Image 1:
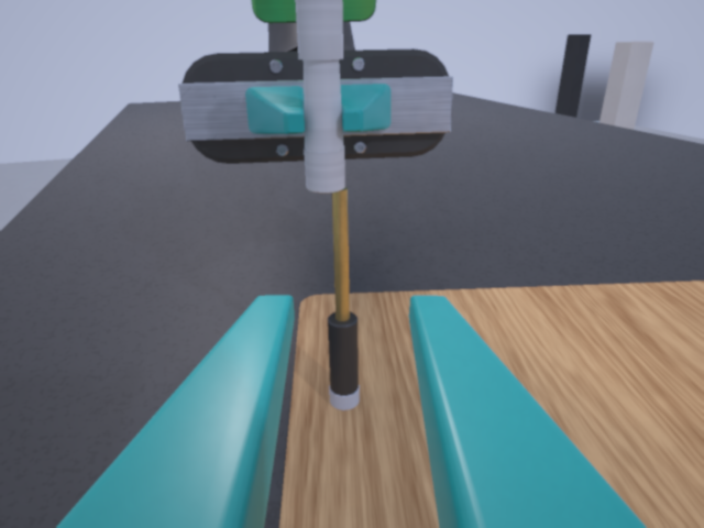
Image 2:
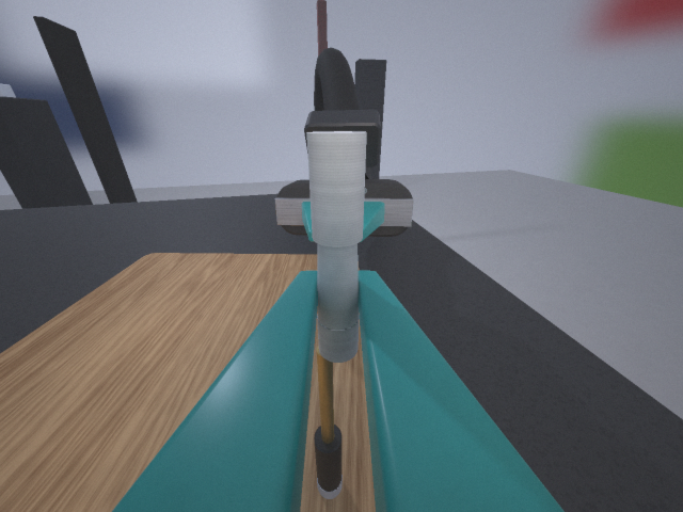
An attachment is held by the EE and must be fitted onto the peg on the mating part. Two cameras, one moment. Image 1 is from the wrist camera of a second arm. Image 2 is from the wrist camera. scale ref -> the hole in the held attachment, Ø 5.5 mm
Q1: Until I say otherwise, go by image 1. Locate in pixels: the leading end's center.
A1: [325, 187]

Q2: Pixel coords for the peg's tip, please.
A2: [339, 188]

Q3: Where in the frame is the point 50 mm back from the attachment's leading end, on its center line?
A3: [319, 11]

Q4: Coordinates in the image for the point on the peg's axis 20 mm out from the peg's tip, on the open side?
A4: [337, 124]

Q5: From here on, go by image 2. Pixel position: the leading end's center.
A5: [338, 347]

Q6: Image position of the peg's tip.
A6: [324, 349]

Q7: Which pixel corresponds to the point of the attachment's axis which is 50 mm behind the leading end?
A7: [337, 188]

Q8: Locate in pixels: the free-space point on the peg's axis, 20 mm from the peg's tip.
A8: [322, 298]

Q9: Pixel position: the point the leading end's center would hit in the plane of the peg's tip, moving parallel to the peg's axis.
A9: [338, 348]

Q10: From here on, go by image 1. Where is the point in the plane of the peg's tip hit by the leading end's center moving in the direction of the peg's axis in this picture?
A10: [325, 189]

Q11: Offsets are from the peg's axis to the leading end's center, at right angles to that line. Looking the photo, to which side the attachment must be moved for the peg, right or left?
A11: Right

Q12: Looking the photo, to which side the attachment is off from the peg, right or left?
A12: Left

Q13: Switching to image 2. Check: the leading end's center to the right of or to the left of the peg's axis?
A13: Right
